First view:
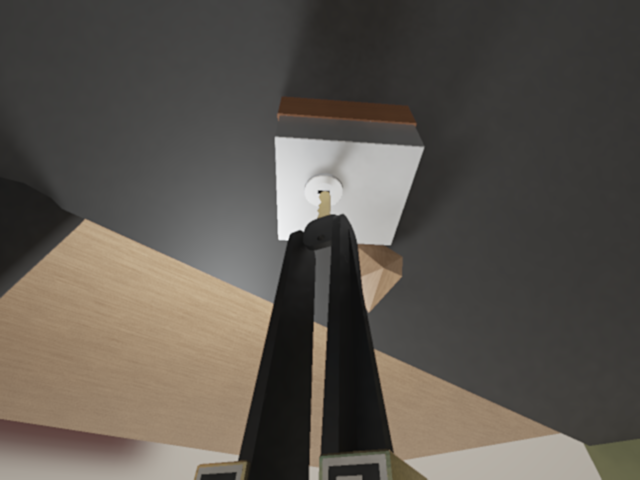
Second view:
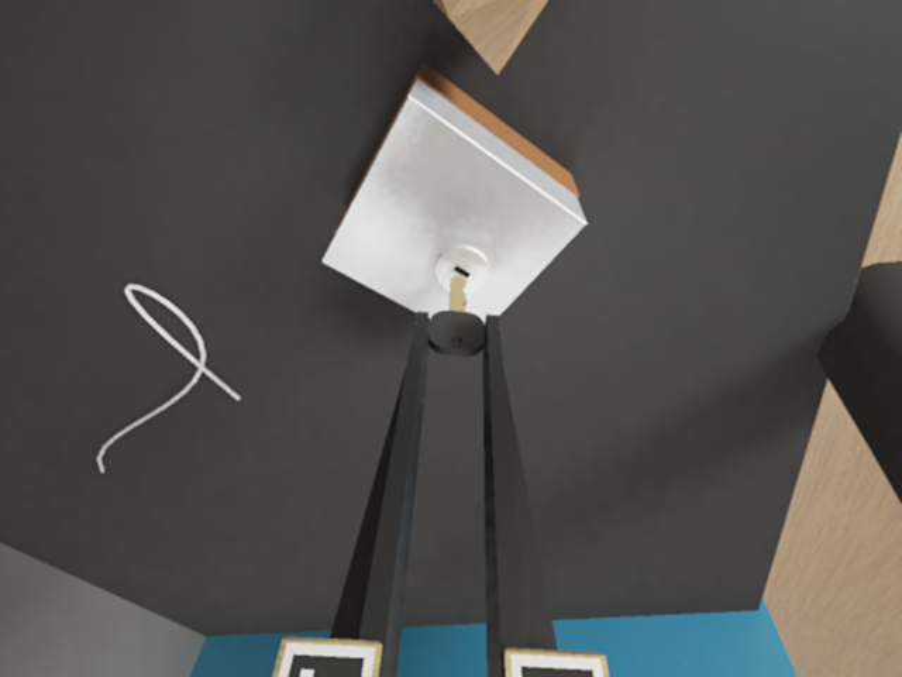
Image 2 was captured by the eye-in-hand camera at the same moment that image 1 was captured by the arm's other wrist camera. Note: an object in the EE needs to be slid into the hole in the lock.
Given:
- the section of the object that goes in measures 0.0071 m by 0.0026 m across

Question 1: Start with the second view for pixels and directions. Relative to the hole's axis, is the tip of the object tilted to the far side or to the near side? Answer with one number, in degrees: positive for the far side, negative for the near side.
-3

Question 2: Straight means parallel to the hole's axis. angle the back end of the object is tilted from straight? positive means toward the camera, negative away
-3°
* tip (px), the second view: (458, 277)
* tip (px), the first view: (324, 193)
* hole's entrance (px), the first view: (323, 192)
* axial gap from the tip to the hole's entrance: 3 mm
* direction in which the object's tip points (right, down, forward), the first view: [0.04, -0.69, 0.72]

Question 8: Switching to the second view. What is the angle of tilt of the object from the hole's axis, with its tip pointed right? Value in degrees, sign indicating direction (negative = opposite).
-1
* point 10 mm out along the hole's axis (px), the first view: (323, 202)
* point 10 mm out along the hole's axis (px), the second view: (461, 285)

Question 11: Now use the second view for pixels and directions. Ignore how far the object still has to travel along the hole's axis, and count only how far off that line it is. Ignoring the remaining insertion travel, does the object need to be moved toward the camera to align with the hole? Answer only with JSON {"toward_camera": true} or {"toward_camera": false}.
{"toward_camera": true}

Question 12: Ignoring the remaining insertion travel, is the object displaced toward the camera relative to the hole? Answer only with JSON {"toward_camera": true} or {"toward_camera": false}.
{"toward_camera": false}
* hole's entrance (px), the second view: (462, 271)
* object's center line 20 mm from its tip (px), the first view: (323, 214)

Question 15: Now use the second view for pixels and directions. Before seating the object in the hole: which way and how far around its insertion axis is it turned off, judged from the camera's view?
counterclockwise 28°

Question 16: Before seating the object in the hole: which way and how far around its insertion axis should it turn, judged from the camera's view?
clockwise 28°
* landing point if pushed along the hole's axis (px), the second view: (459, 274)
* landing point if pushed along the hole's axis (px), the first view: (324, 190)

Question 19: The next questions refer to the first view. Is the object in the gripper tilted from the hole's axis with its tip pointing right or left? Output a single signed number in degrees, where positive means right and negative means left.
+2

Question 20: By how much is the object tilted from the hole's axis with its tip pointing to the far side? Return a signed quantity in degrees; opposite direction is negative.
+2
